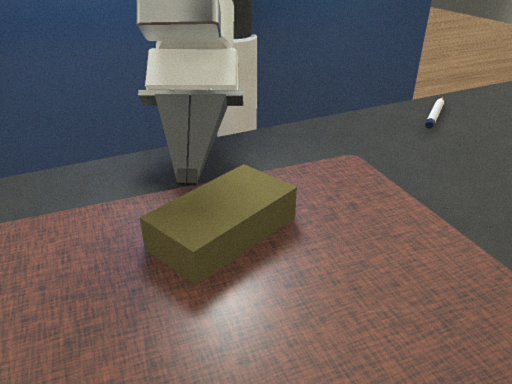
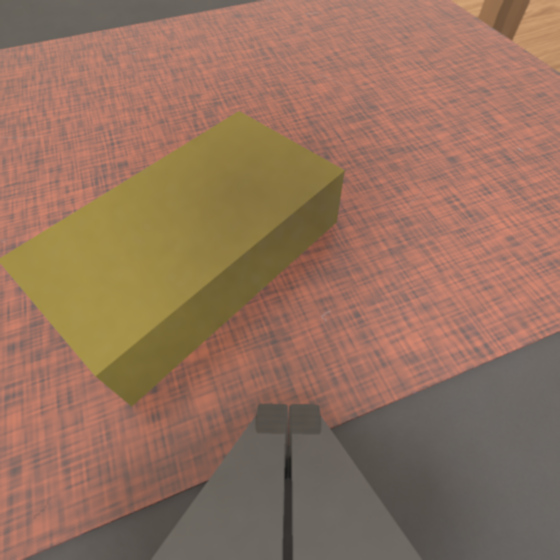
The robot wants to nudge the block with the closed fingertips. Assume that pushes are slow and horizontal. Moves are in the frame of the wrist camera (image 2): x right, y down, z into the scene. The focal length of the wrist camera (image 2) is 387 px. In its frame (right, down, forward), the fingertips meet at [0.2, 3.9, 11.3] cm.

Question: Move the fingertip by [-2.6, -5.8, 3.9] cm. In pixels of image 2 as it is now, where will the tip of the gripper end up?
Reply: [221, 231]

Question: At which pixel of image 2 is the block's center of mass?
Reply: [192, 238]

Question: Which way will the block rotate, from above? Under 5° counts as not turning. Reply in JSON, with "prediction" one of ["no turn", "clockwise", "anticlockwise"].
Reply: {"prediction": "anticlockwise"}

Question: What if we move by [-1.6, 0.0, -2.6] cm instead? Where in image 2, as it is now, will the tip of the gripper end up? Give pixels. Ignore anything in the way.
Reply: [217, 455]
